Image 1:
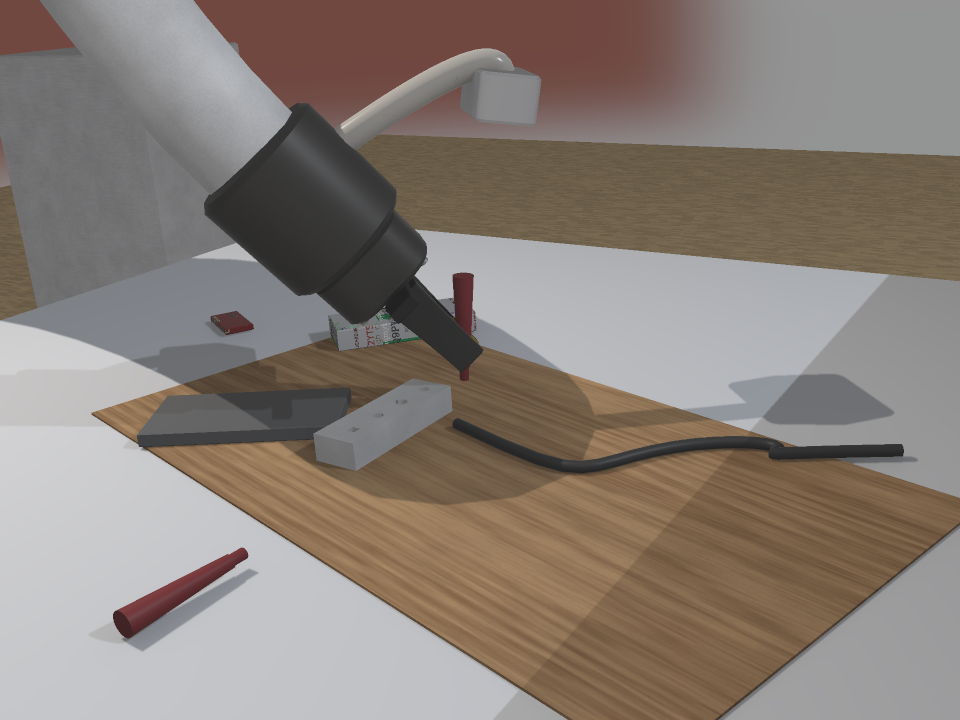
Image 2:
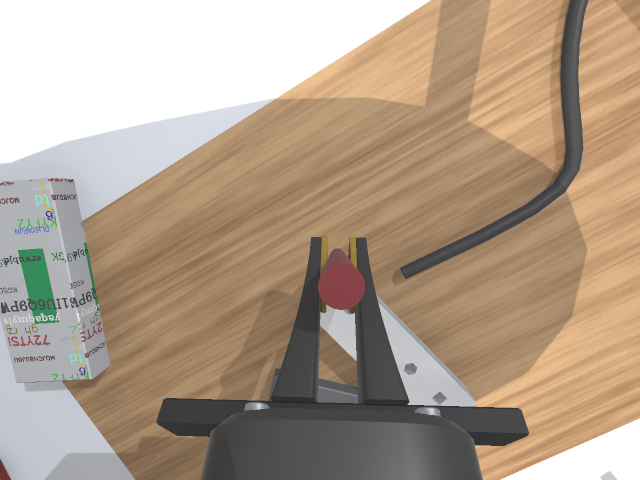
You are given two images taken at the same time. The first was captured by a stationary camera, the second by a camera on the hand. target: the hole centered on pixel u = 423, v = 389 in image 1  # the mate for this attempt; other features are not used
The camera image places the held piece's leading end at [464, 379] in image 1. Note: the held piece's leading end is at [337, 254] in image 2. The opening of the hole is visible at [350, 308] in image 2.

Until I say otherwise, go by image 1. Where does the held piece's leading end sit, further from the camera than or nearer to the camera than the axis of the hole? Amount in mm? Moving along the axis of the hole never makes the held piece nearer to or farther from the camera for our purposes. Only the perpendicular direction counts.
further, 8.8 mm
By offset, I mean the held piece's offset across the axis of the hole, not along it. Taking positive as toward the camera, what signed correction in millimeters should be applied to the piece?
+8.8 mm
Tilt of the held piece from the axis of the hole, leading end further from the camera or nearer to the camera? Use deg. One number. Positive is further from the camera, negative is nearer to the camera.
0
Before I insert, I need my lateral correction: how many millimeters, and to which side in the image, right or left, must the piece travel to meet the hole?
21.5 mm, left
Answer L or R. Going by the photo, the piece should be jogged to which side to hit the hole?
L
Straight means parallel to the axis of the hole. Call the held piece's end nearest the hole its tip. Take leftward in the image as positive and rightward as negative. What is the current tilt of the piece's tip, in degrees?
3°
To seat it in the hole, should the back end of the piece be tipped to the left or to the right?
left
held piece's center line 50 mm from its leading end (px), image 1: [463, 286]
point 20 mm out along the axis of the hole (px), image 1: [420, 352]
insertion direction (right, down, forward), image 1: [0.06, 0.94, 0.35]
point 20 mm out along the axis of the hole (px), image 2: [353, 327]
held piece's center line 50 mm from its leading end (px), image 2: [340, 281]
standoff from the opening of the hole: 0.3 mm
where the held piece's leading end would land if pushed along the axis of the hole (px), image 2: [337, 254]
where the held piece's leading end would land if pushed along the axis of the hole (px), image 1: [464, 379]
